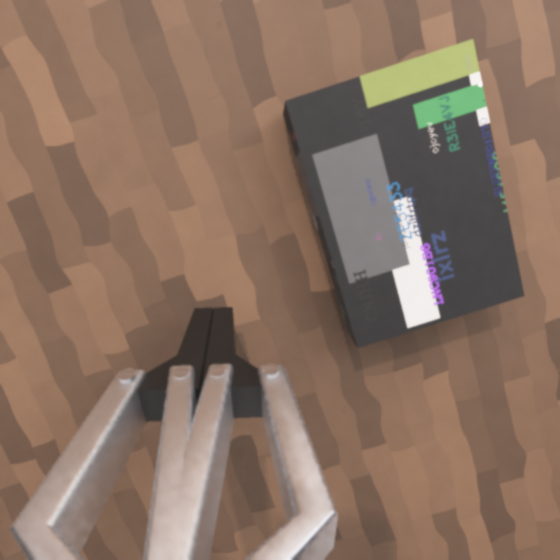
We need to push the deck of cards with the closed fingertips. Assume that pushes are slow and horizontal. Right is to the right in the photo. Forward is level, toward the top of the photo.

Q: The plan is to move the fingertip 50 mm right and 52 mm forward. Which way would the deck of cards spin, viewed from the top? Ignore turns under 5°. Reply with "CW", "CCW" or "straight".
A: CW

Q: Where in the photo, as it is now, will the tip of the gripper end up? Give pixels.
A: (354, 178)

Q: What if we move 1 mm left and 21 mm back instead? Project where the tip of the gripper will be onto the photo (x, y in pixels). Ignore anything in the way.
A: (213, 374)

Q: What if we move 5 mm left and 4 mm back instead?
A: (202, 331)

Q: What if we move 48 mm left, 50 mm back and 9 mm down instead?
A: (104, 435)

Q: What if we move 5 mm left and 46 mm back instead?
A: (206, 436)
